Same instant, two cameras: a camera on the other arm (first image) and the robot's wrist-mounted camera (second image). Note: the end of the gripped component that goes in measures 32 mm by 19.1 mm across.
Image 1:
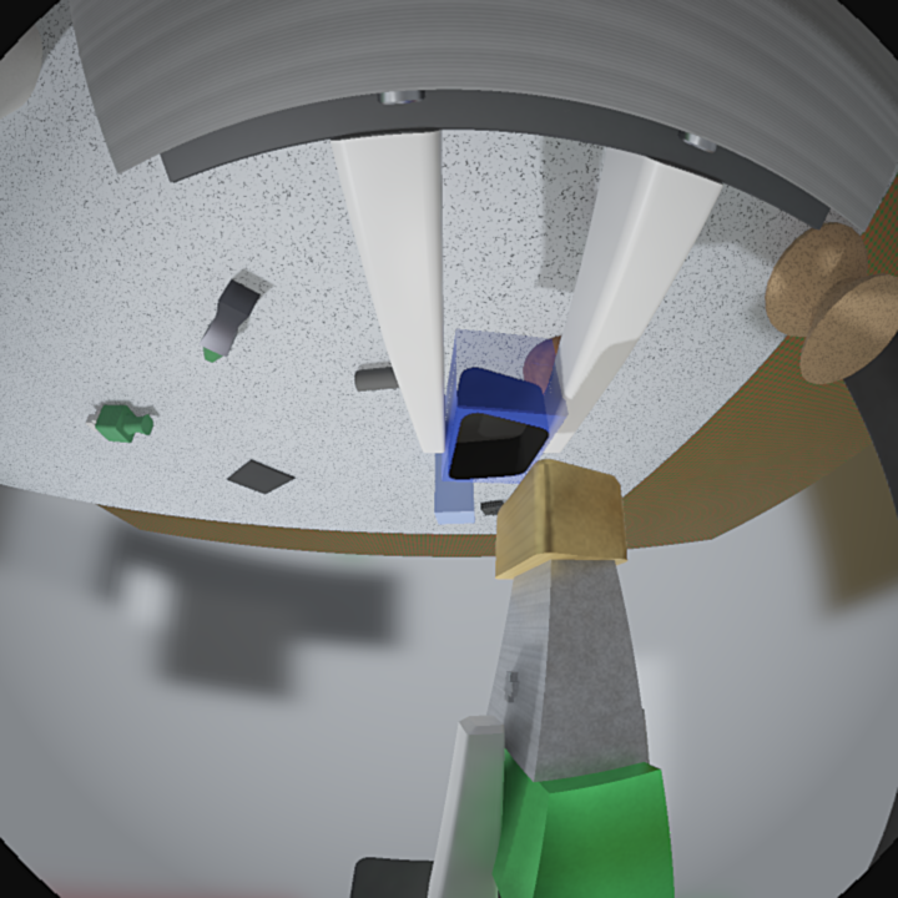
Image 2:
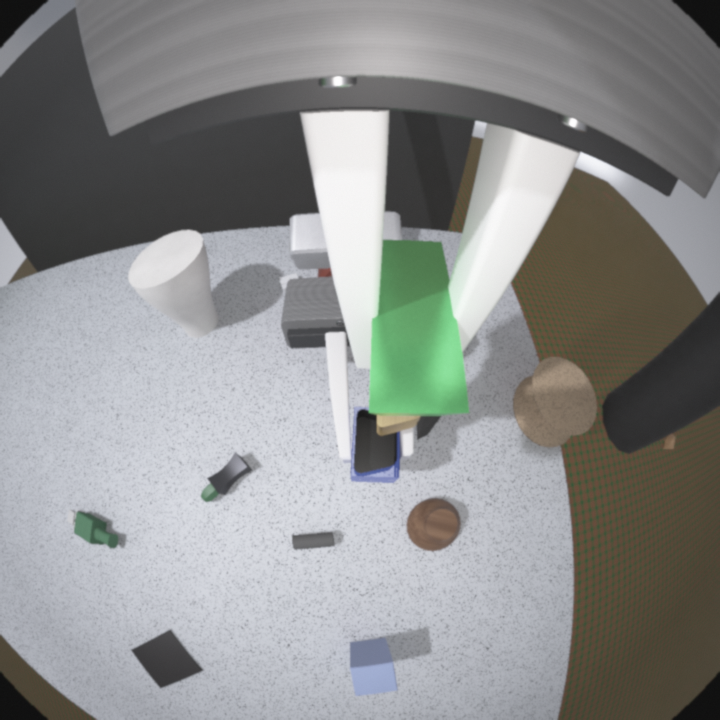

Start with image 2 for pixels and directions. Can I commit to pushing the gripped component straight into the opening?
Not yet. Tilt the gripped component's rear end 3° right and 3° to the far side, pivoting on its leading end. Shift the gripped component 4.7 mm left and 15.8 mm to the near side. Then slide it straight in.

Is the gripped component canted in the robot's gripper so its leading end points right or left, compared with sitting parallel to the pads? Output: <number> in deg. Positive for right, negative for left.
+2
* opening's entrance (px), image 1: (496, 453)
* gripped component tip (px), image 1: (556, 493)
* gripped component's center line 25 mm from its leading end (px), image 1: (558, 618)
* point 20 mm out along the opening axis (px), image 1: (500, 530)
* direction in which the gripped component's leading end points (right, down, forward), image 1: [0.07, -0.89, 0.45]
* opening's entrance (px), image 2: (376, 440)
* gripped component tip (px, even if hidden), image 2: (397, 404)
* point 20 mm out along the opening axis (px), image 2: (379, 429)
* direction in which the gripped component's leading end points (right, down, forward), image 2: [0.05, 0.48, 0.87]
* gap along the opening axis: 16.3 mm
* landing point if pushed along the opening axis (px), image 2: (393, 415)
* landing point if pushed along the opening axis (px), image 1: (547, 425)
